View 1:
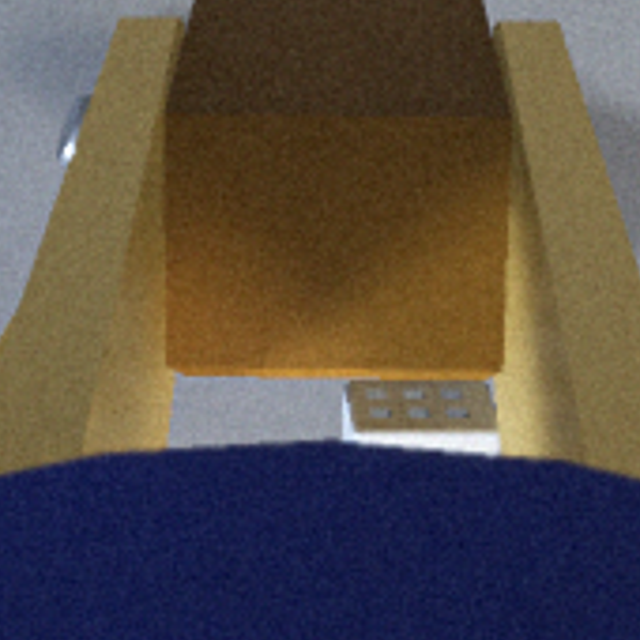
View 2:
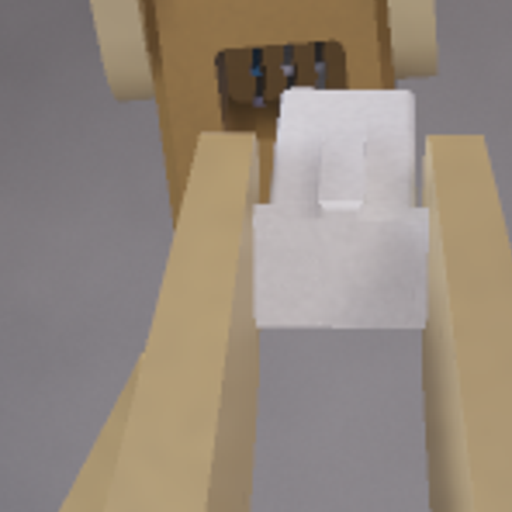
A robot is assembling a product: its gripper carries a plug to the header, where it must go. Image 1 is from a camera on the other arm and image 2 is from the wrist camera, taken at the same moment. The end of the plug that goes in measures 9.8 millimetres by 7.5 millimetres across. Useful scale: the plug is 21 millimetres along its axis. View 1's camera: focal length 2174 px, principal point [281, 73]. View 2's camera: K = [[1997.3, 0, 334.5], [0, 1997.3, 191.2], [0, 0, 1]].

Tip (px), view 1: [422, 403]
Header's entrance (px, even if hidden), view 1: [347, 269]
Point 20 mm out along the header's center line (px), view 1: [343, 548]
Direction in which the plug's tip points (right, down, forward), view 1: [0.03, -0.95, -0.32]
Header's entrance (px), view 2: [283, 92]
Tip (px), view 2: [347, 134]
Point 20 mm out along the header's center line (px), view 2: [275, 199]
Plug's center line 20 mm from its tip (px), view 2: [341, 265]
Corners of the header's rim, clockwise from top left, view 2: [213, 50], [343, 39], [352, 133], [224, 143]
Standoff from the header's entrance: 9.4 mm
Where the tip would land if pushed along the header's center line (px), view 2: [347, 87]
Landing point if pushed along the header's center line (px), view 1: [425, 270]

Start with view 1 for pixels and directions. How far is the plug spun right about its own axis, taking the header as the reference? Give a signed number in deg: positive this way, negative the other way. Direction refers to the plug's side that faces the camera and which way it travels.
5

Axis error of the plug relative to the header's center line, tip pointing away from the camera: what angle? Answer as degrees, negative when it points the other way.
-2

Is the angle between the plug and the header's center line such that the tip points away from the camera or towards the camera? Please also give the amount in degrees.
Towards, 2°

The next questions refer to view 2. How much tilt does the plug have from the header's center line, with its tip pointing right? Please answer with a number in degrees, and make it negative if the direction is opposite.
1
